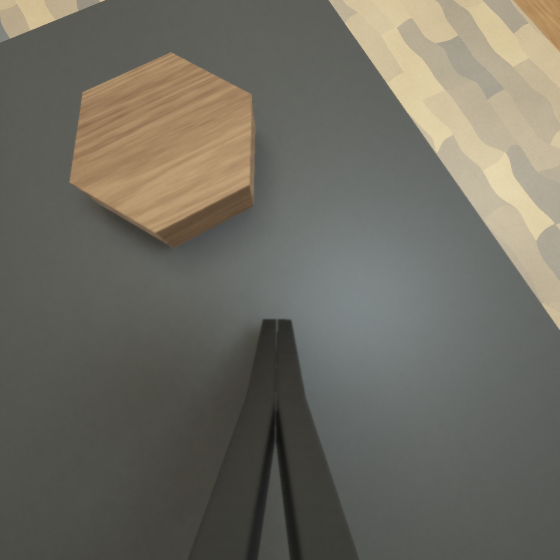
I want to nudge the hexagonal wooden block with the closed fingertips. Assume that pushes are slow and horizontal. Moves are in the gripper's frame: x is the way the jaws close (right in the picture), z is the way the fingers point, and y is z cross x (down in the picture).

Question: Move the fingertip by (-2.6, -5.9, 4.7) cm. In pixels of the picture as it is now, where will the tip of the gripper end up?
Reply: (206, 120)

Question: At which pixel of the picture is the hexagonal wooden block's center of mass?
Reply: (172, 152)

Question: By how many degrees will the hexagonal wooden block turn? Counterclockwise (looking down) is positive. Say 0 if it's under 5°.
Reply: 37
